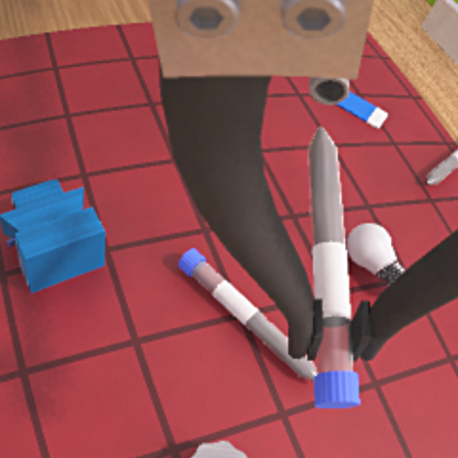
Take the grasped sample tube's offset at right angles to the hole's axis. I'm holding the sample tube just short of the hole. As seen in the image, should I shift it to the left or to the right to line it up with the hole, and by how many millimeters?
To the right, 3.9 mm
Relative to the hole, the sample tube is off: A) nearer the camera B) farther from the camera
B
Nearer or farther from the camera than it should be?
farther
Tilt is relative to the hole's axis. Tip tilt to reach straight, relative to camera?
6° away from the camera.
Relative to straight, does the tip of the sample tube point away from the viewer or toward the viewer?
toward
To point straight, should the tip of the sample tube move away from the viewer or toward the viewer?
away
